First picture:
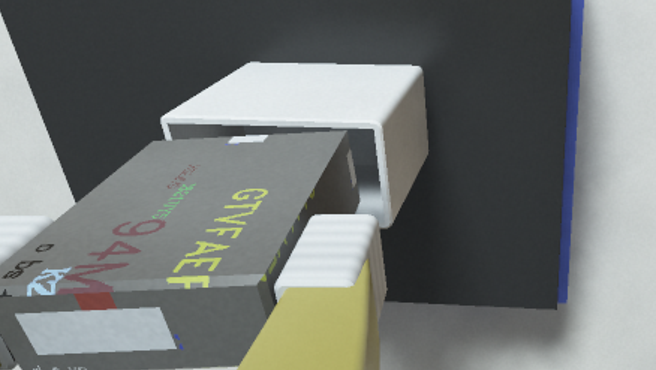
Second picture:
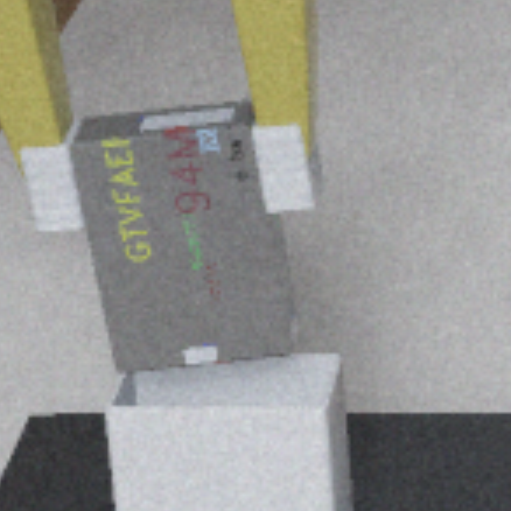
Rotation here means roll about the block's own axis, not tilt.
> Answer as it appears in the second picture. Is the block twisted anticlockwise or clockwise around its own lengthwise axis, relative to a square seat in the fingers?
Anticlockwise

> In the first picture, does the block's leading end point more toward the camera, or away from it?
Away
